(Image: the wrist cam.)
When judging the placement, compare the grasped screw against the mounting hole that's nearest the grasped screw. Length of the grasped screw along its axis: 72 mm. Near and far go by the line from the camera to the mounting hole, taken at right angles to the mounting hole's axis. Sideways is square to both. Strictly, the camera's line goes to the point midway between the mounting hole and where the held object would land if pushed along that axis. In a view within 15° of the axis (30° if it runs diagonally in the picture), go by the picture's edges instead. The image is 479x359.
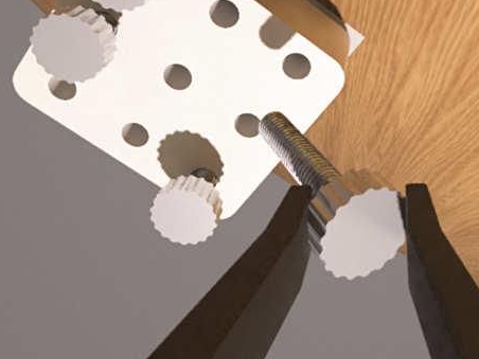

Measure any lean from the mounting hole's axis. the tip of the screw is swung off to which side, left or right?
left

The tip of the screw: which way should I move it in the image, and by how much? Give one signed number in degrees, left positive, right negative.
-29°

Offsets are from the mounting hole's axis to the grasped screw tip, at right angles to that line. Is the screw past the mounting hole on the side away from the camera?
Yes

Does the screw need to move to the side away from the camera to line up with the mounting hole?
No
